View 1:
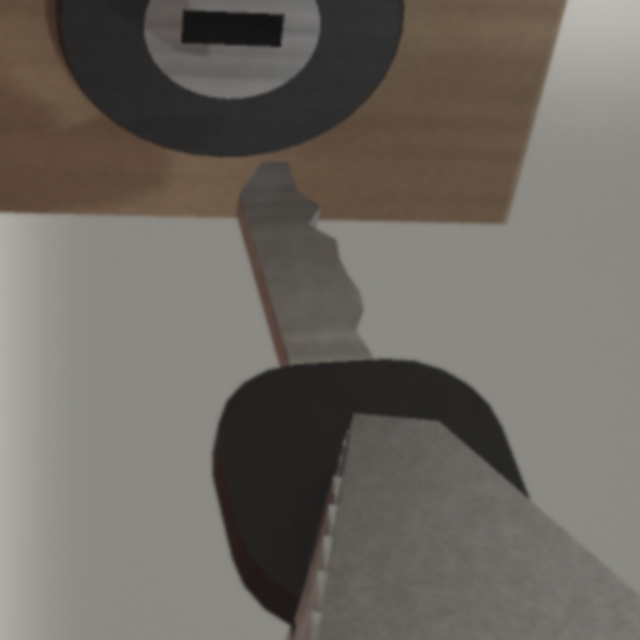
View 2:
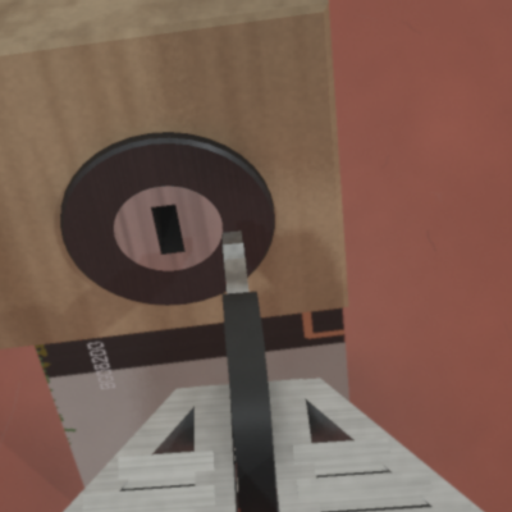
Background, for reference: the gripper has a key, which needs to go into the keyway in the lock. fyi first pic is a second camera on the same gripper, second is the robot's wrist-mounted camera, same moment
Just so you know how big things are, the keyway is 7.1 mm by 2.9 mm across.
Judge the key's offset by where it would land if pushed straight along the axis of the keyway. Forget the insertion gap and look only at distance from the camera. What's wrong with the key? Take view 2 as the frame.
Too close to the camera.

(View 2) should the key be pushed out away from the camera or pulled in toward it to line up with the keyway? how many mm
pushed out away from the camera, 4 mm

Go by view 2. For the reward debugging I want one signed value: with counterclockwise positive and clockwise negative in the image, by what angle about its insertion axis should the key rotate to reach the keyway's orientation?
4°

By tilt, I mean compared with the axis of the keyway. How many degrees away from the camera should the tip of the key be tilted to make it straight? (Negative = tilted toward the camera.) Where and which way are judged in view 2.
-8°

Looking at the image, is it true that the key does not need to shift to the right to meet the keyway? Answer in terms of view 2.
Yes
